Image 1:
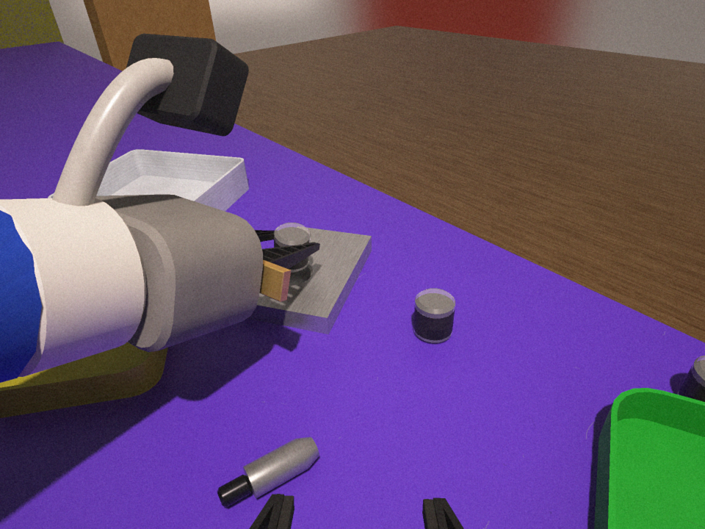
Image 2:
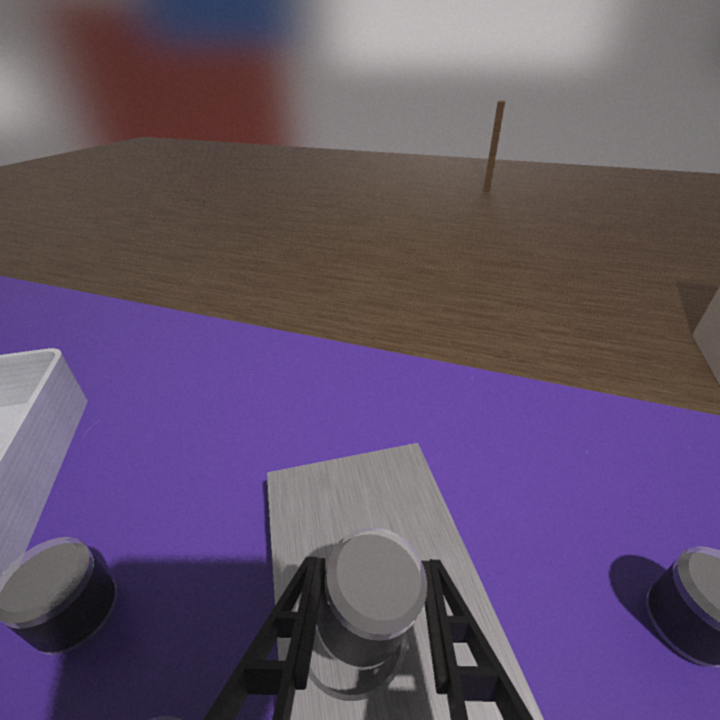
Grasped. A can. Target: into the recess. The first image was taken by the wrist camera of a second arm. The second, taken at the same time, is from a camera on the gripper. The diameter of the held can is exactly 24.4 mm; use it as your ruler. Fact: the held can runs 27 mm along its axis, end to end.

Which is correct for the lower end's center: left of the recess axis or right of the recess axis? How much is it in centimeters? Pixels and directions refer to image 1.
0.12 cm right

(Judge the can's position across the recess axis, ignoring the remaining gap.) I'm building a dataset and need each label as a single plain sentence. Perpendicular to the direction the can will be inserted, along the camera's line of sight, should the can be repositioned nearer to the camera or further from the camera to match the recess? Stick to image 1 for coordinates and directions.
It should be repositioned further from the camera.

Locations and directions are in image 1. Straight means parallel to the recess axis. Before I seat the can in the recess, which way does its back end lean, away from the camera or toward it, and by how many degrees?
Toward the camera, by 8 degrees.

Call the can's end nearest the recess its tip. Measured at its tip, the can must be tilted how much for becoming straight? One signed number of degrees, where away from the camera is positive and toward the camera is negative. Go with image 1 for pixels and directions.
-8°
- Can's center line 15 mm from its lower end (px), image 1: (292,245)
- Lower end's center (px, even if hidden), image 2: (358,618)
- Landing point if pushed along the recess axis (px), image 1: (292,273)
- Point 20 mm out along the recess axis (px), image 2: (351,601)
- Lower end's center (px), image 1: (291,262)
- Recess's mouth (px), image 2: (353,631)
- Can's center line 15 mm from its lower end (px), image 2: (369,594)
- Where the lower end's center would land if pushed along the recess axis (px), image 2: (358,631)
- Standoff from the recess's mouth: 0.94 cm
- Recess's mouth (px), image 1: (290,272)

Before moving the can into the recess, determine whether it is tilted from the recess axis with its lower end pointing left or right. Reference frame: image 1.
Left
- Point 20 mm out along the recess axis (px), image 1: (287,249)
